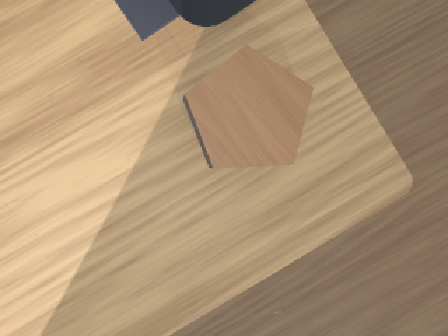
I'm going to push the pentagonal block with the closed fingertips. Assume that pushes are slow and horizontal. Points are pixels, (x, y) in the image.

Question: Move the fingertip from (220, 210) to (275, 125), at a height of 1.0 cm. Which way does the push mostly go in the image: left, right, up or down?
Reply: up

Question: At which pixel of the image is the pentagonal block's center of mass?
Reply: (246, 113)

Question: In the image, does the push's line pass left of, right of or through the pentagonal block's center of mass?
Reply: Right of it

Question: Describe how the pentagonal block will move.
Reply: It slides, and turns counterclockwise by about 30° (seen from above).
